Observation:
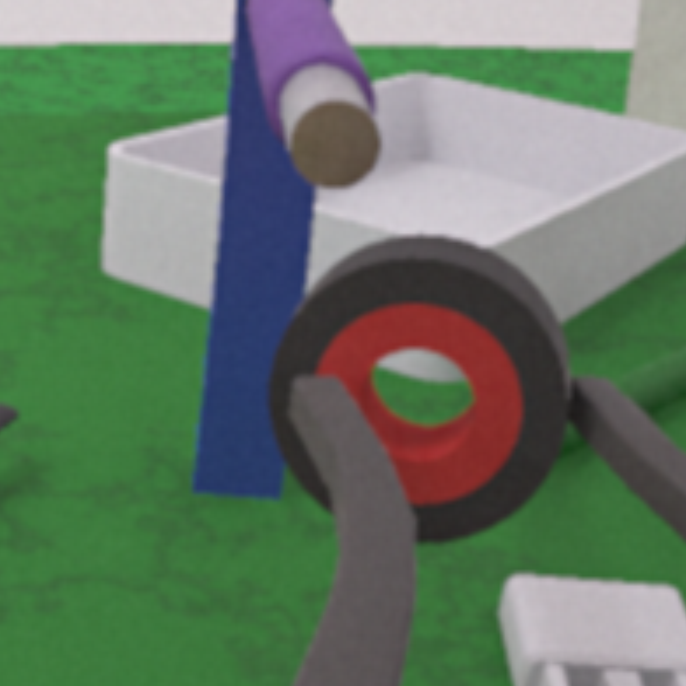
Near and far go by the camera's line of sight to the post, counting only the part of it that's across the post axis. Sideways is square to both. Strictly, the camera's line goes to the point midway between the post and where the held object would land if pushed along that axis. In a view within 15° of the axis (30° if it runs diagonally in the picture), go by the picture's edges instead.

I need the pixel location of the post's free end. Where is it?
(335, 144)
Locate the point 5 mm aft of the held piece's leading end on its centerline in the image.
(421, 390)
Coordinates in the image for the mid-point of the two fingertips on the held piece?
(448, 390)
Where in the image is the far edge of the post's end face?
(351, 187)
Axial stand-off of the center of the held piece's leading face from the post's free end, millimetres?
Hard to tell from nearly end-on: probably 1 to 17 mm. A side view would settle it.
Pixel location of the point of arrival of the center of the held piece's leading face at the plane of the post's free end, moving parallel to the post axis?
(422, 359)
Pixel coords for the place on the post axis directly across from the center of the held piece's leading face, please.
(338, 153)
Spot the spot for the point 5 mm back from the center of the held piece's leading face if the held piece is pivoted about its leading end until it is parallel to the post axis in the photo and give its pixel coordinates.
(433, 391)
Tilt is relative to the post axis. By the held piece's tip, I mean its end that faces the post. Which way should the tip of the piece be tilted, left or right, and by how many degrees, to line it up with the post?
Left, 13 degrees
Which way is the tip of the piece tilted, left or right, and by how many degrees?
Right, 13 degrees
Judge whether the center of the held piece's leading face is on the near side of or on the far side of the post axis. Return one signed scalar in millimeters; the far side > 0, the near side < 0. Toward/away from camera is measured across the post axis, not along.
25.0
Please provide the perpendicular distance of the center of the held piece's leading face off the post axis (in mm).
25.0 mm
